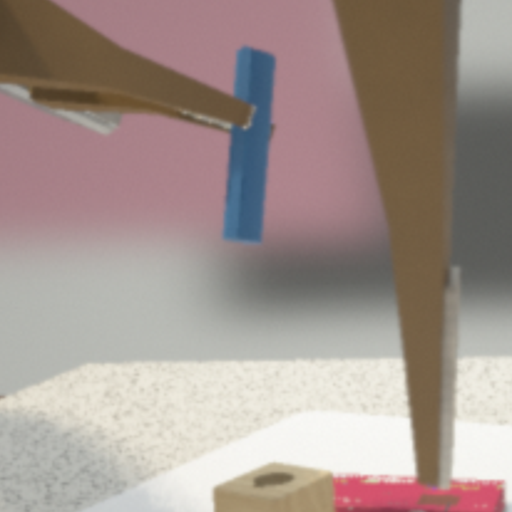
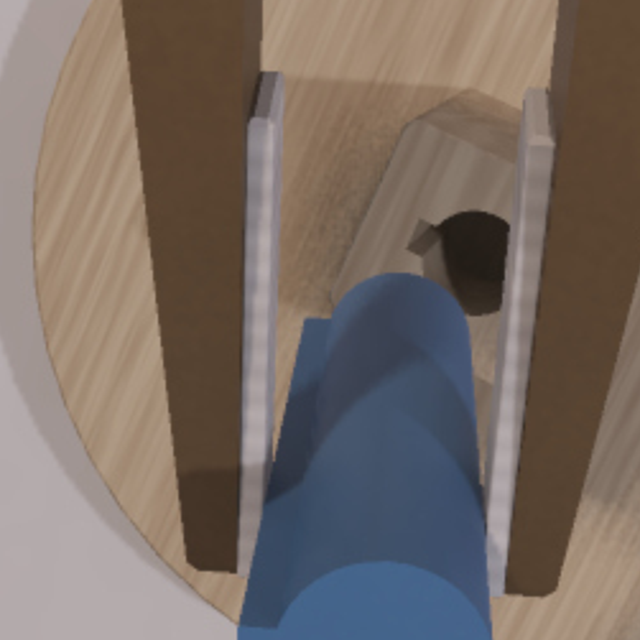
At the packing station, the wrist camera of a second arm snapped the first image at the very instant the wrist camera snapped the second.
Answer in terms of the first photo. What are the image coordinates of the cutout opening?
(273, 479)
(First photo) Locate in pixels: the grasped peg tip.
(242, 241)
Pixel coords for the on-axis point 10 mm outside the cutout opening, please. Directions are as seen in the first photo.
(272, 448)
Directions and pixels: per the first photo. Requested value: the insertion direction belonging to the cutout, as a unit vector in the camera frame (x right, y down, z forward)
[0.02, 0.98, 0.18]
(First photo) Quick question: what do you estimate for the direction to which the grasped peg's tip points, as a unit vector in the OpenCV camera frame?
[-0.08, 1.00, 0.03]
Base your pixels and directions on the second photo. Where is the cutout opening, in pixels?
(474, 263)
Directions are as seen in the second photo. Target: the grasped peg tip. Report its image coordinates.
(398, 341)
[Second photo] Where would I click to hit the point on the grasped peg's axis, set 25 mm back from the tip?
(392, 451)
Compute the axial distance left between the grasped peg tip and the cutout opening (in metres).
0.074
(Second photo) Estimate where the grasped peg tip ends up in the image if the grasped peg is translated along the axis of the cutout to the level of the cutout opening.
(503, 212)
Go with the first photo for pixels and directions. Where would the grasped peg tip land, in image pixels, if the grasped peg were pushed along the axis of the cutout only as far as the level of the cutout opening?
(257, 475)
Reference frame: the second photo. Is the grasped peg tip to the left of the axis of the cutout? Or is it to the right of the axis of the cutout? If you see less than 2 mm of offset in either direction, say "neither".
Right
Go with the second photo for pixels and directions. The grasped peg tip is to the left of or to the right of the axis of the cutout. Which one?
Right
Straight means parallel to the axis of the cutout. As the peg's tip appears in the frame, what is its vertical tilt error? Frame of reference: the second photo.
Tip tilted up
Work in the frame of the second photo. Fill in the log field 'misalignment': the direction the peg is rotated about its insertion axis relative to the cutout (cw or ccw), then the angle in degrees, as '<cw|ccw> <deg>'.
ccw 19.9
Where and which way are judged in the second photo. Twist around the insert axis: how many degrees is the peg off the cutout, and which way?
19.9°, counterclockwise
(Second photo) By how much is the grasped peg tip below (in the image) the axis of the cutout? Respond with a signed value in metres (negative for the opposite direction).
-0.006
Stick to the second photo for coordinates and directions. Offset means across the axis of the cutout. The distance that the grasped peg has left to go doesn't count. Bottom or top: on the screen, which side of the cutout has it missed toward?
top
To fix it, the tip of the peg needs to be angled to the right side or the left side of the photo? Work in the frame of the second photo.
It needs to be angled to the right side.
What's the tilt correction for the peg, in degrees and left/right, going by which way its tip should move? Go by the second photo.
8.9° right
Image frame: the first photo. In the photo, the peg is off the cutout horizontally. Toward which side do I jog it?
The right side
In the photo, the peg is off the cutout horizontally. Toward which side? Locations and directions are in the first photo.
The left side
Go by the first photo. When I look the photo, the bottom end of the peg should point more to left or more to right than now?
right
